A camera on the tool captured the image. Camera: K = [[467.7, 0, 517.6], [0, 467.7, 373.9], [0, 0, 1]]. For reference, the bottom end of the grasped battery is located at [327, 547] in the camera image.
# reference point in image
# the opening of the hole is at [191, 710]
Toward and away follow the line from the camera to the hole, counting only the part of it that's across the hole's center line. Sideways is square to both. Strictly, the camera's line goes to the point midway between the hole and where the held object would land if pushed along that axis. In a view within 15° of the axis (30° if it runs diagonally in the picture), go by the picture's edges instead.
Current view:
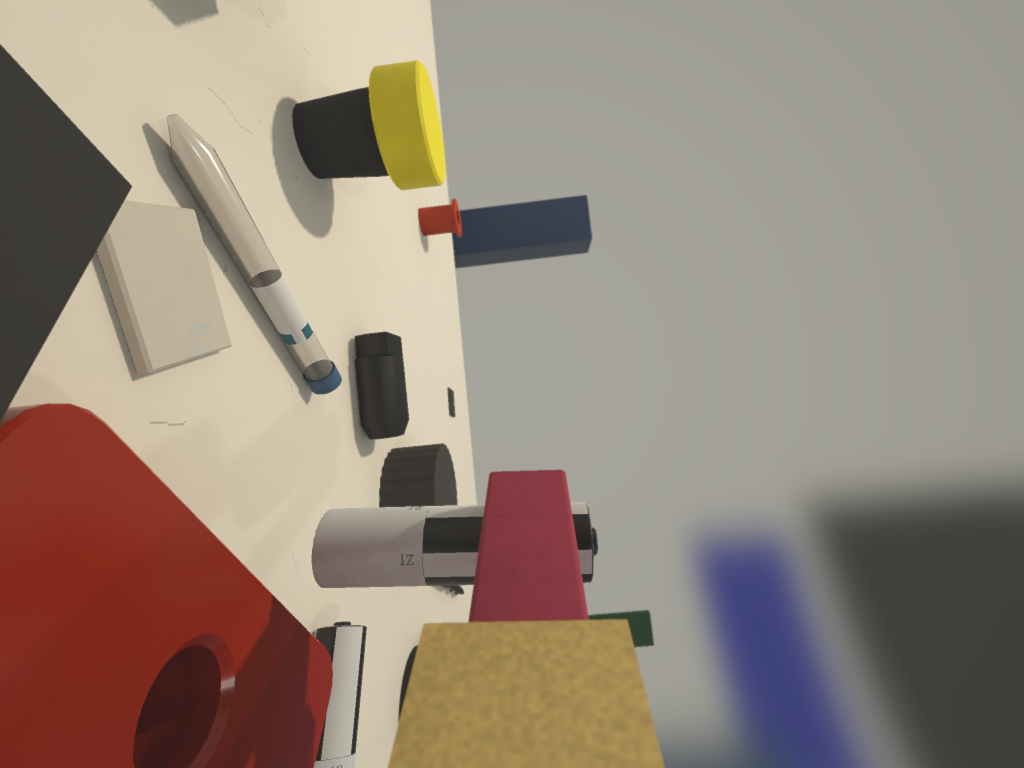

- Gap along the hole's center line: 0.0057 m
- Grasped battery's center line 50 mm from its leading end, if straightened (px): [588, 523]
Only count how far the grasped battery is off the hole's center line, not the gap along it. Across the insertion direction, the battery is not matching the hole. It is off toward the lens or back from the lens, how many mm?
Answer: Back from the lens, 22.4 mm.
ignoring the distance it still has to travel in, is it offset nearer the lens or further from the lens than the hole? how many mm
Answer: further from the lens, 22.4 mm
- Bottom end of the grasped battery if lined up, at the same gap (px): [233, 706]
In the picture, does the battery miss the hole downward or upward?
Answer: It misses upward in the picture.
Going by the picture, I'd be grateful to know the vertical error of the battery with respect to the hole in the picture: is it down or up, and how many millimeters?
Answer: Up, 21.1 mm
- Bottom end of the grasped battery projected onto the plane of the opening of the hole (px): [298, 550]
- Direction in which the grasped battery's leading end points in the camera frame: [-1.00, 0.03, 0.03]
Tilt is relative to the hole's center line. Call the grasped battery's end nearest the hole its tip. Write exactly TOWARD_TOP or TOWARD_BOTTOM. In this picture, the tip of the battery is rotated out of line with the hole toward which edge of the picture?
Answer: TOWARD_TOP
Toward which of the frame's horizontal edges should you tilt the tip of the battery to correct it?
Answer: Toward the bottom edge
